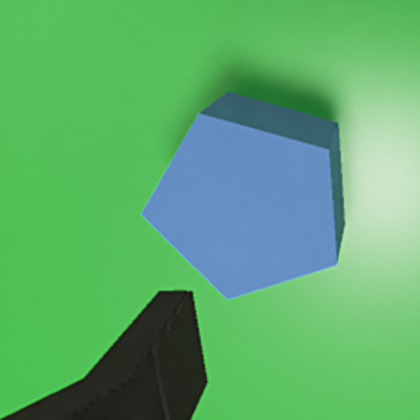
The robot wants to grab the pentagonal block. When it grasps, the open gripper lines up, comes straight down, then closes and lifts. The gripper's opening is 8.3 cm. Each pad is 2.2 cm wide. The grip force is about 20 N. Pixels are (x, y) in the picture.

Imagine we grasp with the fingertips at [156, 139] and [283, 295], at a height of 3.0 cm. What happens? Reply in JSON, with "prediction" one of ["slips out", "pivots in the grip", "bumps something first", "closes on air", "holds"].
{"prediction": "holds"}
